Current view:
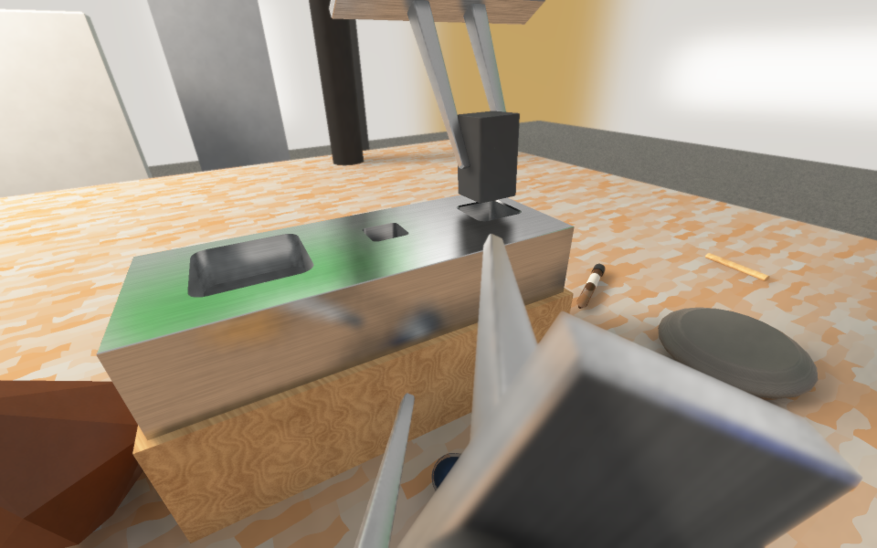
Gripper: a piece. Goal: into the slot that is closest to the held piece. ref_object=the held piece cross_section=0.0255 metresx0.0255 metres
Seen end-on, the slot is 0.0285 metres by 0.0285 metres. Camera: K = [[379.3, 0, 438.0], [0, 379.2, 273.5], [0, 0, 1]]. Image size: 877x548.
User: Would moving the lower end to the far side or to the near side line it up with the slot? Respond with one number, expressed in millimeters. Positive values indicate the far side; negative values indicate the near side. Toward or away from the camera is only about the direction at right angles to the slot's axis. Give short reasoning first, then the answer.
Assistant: Lower end at [486, 194], slot at [488, 209]
Gap along the axis ≈ 8.3 mm
Pushed straight in, it lands at [485, 208]
Its miss has a component of 1.4 px to the far side
Scale that way ≈ 0.57 px/mm
Offset = 1.4 / 0.57 = 2.5 mm
Final answer: -2.5

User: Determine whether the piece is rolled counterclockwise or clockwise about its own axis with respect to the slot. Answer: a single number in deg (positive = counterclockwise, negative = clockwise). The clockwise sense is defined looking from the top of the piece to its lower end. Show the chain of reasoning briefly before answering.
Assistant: Across its lower end, its midline runs from [467, 198] to [504, 190]
Matched to the slot, that would run from [467, 198] to [504, 190]
So it's rolled about 0°
Final answer: 0
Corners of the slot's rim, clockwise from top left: [455, 206], [494, 198], [523, 212], [481, 221]
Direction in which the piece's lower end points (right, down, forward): [0.05, 0.88, 0.47]
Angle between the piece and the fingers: 29°
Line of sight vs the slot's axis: 70°
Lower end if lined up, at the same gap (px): [489, 195]
